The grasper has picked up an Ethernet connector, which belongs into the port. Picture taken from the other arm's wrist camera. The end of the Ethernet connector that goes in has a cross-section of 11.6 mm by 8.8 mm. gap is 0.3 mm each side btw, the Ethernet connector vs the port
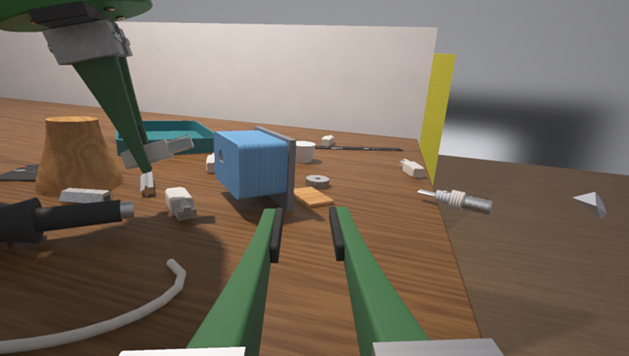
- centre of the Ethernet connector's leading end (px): (192, 142)
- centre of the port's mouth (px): (220, 157)
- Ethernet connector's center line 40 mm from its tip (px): (131, 160)
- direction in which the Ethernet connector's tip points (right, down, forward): [0.91, -0.32, 0.27]
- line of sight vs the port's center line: 74.8 degrees

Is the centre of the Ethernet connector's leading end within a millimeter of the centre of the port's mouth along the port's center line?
no
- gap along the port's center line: 24.4 mm
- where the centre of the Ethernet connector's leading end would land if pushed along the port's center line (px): (226, 140)
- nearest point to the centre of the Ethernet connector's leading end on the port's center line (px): (188, 159)

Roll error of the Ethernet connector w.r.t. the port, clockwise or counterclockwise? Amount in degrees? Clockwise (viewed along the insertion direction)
Can't tell exactly from this view: probably between 6.0 degrees counterclockwise and 35.0 degrees counterclockwise. A closer look or another angle would help.

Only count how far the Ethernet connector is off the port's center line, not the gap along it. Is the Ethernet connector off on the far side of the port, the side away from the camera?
No

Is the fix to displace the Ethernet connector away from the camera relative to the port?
Yes

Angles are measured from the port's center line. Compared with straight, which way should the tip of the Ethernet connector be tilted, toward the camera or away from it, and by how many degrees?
Away from the camera, 13.8°

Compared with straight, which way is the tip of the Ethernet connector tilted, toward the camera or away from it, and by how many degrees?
Toward the camera, 13.8°

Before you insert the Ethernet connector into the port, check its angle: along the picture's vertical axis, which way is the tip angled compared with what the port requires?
Up

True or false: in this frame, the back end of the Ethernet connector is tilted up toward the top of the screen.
False
